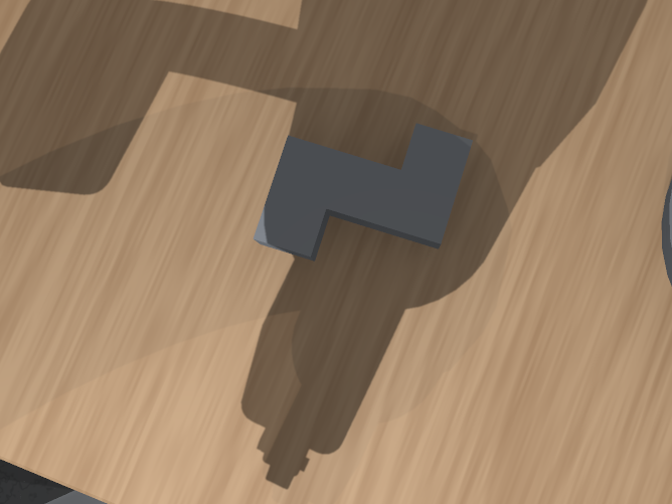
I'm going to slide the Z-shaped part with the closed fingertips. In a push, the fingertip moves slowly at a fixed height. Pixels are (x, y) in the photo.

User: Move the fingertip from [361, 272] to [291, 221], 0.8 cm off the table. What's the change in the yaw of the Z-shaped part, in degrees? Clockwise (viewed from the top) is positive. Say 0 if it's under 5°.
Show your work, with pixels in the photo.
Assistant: In the photo, it goes mostly left.
The center of mass is at [364, 193].
The push's line passes below the center of mass.
Pushing left, below the center of mass, turns it clockwise.
Answer: 20
